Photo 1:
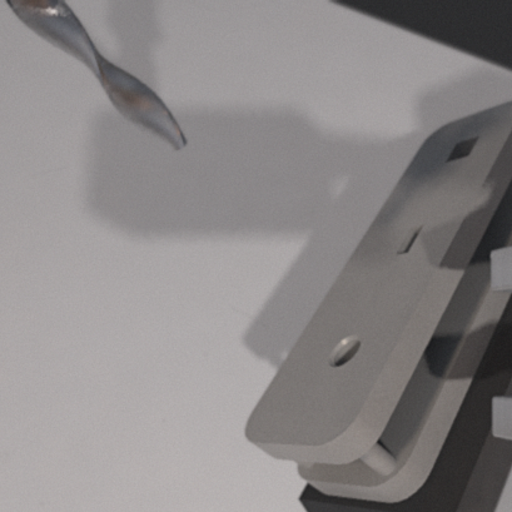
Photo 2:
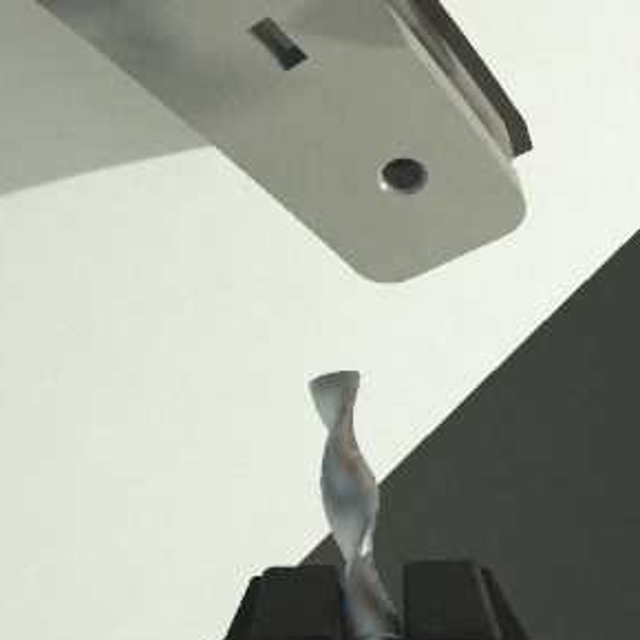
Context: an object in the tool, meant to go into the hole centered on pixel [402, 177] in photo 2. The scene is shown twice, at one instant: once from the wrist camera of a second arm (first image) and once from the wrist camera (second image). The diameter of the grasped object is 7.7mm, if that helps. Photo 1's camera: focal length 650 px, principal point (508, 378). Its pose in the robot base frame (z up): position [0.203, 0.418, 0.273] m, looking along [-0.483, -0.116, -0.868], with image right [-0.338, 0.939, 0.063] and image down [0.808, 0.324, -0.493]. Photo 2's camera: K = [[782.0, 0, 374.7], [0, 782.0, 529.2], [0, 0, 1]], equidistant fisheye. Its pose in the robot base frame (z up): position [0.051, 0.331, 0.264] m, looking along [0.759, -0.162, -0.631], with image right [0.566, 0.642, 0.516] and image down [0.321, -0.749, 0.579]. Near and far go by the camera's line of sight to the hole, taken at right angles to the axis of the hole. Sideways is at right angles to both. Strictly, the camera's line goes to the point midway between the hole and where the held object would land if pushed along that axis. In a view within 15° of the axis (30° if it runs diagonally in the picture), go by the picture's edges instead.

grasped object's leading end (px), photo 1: (179, 144)
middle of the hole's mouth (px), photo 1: (344, 350)
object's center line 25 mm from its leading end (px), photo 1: (62, 29)
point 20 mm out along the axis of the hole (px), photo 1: (283, 293)
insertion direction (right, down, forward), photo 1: [0.50, 0.59, 0.64]
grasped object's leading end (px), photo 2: (334, 379)
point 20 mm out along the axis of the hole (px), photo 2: (409, 249)
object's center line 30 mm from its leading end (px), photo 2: (361, 573)
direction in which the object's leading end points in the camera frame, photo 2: [-0.14, -0.90, 0.41]
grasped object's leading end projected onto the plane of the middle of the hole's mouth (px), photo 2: (331, 154)
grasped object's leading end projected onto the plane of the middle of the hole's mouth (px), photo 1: (348, 313)
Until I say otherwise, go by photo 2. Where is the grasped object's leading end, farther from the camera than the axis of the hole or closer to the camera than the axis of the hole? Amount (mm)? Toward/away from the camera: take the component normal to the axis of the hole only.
closer, 7 mm
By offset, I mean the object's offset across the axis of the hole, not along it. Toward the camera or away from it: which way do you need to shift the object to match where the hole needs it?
Away
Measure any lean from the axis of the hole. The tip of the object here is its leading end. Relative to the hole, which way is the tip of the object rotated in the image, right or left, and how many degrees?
Left, 6 degrees
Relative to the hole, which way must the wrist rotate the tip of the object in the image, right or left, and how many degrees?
Right, 6 degrees
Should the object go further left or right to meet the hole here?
right
